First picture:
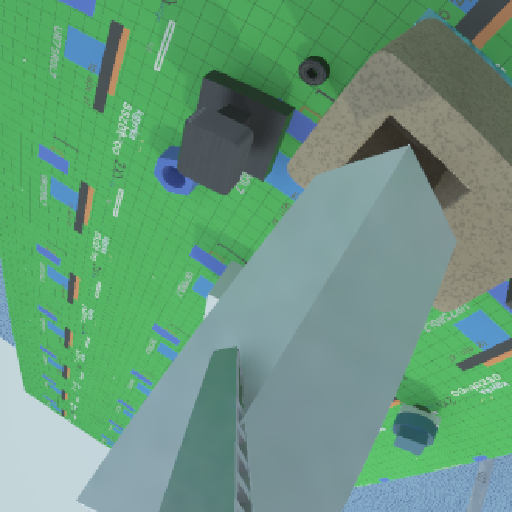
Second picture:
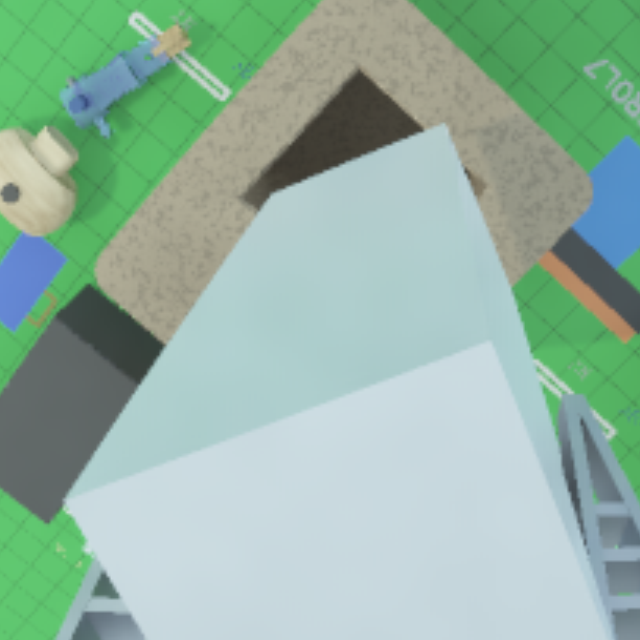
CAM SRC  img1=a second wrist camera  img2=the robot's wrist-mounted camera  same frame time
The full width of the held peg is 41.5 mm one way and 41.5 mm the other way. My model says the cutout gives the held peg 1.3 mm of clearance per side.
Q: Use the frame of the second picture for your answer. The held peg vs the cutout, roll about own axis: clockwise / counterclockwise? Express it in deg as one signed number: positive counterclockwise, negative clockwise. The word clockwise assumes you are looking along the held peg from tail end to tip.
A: -24
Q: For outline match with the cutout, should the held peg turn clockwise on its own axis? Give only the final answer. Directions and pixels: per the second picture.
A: no
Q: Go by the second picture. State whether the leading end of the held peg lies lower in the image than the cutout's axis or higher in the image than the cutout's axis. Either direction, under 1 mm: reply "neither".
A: lower
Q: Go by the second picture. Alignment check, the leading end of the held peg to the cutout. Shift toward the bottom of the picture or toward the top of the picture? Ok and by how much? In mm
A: 6.5 mm up
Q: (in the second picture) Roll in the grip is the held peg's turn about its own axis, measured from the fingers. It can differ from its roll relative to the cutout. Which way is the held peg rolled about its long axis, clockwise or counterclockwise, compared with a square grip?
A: counterclockwise
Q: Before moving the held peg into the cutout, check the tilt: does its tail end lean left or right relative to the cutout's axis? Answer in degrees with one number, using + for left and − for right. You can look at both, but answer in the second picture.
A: 2
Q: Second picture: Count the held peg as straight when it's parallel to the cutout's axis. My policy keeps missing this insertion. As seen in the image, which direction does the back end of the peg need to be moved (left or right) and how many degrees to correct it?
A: Right, 2 degrees
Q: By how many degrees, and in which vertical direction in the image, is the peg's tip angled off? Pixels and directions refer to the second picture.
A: 2° up
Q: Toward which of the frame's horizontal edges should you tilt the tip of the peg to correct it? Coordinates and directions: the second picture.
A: Toward the bottom edge
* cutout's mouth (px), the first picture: (398, 181)
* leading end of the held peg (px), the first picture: (386, 206)
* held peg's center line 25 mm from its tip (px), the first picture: (363, 245)
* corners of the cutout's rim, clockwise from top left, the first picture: (389, 115), (468, 190), (404, 240), (334, 176)
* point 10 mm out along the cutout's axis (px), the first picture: (390, 192)
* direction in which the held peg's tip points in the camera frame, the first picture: [0.47, -0.76, 0.45]
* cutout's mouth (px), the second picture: (364, 192)
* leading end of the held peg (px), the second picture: (393, 243)
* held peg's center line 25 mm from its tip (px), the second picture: (390, 273)
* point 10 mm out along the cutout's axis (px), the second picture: (363, 199)
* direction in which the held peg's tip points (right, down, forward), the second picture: [0.02, -0.32, 0.95]
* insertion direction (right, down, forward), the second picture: [-0.01, -0.29, 0.96]
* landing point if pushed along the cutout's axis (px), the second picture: (391, 218)
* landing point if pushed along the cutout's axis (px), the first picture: (411, 169)
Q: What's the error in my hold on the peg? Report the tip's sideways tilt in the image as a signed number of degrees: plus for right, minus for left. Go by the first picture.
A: -3°
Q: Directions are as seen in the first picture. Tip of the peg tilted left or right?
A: Left
